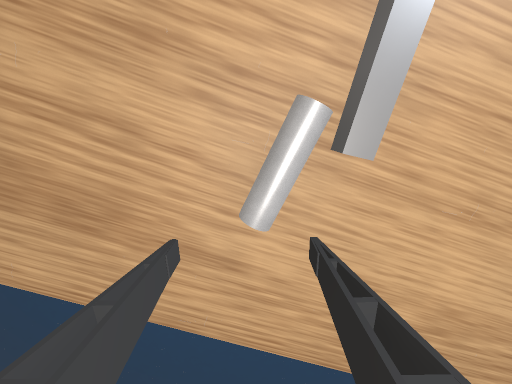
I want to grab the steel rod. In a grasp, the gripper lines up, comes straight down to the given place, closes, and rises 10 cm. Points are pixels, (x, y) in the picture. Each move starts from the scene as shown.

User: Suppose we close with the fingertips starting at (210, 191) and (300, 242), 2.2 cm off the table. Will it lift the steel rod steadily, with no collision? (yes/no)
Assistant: no

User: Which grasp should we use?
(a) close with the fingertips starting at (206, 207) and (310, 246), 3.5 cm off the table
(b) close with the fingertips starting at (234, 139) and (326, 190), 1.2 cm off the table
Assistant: (b)

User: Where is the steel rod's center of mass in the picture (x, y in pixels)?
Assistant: (282, 167)

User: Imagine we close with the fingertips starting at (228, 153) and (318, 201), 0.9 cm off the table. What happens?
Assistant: It's held firmly, and lifts cleanly.

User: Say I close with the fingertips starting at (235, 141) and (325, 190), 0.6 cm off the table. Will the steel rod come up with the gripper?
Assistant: Yes

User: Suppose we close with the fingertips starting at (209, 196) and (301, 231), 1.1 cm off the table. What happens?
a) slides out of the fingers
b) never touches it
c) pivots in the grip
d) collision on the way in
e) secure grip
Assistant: c

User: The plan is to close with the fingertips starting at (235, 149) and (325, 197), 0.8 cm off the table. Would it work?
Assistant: Yes

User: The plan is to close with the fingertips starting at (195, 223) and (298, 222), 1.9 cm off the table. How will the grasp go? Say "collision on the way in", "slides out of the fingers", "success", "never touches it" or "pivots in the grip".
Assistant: slides out of the fingers

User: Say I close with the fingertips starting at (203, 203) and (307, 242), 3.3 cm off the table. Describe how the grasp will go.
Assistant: The fingers miss it, and close on air.

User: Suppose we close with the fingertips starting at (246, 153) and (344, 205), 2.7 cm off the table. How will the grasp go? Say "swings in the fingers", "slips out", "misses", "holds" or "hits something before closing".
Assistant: slips out
